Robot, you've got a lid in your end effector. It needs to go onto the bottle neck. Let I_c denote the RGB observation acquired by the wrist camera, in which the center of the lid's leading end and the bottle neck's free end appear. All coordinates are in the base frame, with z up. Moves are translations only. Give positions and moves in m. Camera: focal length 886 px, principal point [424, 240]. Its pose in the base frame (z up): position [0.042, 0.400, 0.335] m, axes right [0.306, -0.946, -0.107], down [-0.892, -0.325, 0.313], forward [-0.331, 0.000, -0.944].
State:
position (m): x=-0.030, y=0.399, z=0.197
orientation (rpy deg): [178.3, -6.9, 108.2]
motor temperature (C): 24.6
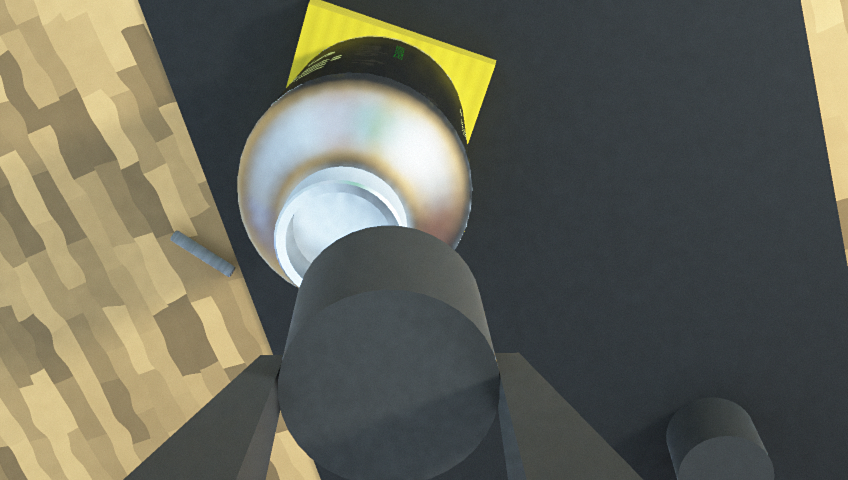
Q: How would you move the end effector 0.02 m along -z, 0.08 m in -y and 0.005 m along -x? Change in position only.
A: x=-0.005, y=-0.080, z=-0.020
